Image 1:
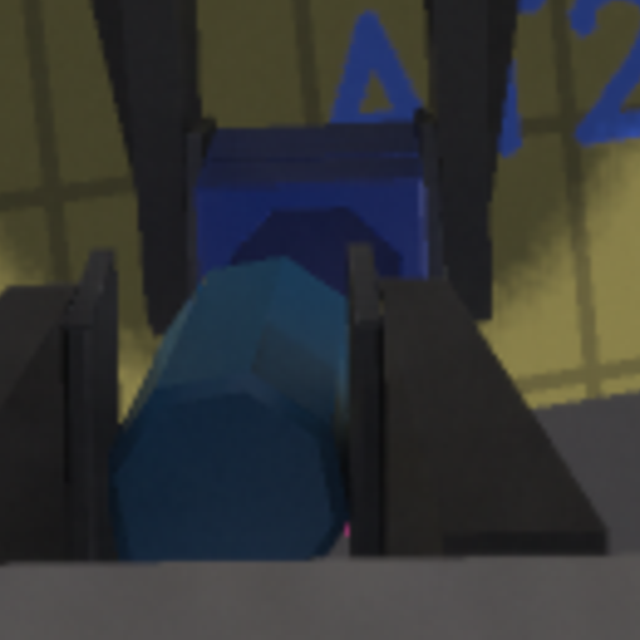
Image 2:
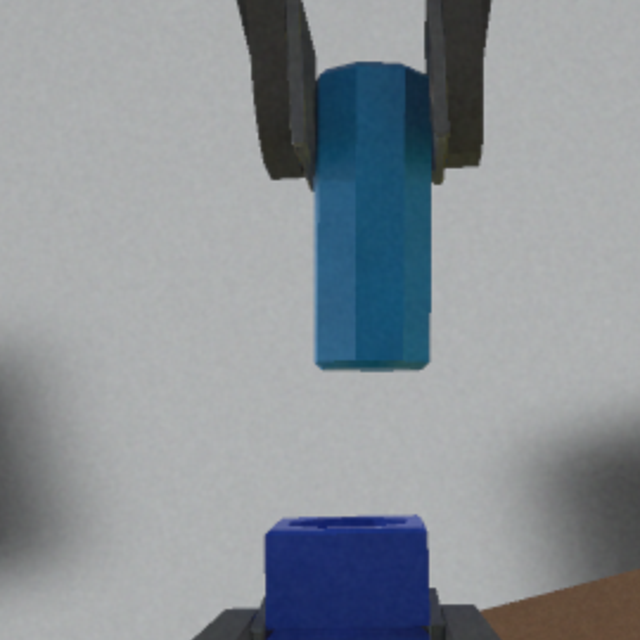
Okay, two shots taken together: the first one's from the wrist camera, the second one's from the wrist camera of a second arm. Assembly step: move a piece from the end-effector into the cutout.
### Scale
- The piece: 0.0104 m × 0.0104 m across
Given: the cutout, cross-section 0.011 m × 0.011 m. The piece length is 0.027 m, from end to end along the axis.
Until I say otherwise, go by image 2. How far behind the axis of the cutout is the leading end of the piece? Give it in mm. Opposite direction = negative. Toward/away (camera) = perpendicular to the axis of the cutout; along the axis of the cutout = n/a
-0.4
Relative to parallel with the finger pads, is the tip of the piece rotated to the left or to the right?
Left
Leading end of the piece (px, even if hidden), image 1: (265, 351)
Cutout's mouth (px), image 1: (314, 297)
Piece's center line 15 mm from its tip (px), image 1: (244, 424)
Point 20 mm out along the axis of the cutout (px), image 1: (308, 384)
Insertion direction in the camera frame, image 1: [0.03, -0.06, 1.00]
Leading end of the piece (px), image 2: (371, 370)
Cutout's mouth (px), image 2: (348, 522)
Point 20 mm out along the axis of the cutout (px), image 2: (343, 309)
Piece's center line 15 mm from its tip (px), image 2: (371, 209)
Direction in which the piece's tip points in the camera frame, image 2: [0.00, 1.00, 0.02]
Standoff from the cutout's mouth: 14.2 mm
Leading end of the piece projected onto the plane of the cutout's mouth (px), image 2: (374, 521)
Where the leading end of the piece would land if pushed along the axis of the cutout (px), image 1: (274, 292)
